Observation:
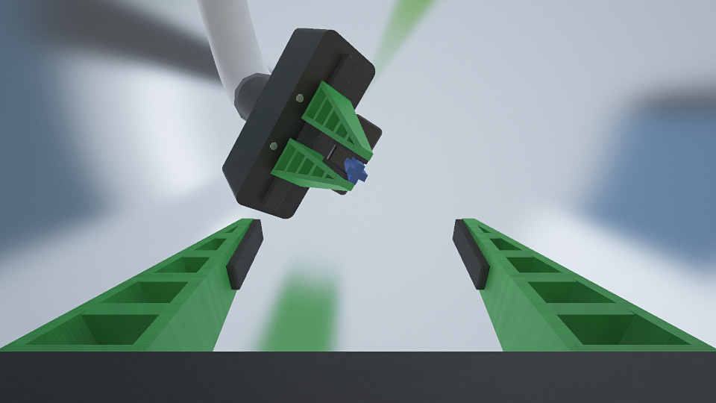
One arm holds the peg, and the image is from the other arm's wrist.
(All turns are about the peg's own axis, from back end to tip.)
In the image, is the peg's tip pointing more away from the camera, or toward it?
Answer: toward
